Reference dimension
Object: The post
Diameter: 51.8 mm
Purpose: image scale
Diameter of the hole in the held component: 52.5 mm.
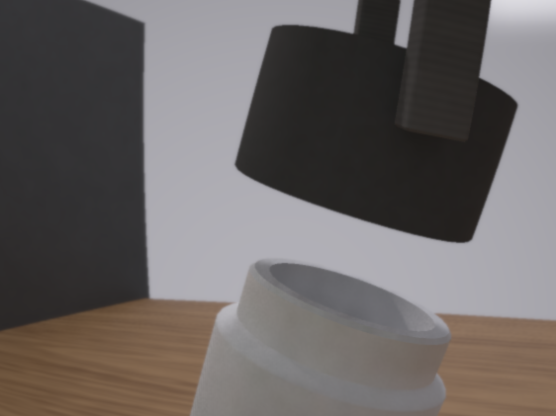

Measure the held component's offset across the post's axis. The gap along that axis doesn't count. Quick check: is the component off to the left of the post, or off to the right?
It's off to the left.

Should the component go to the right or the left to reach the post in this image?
The right

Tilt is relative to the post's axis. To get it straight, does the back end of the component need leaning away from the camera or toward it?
Away from the camera

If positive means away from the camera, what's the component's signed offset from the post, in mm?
-5.0 mm
